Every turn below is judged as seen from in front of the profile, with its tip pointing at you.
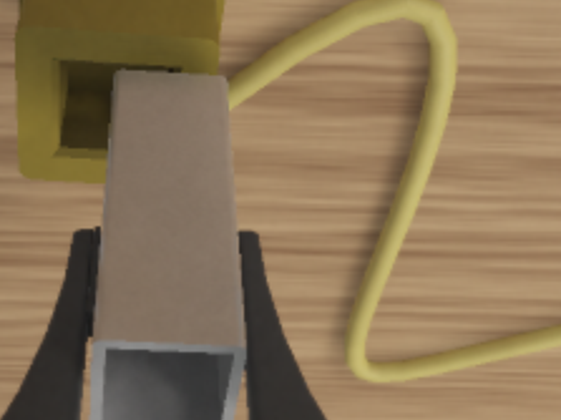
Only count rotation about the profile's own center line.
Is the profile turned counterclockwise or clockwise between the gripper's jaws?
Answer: counterclockwise
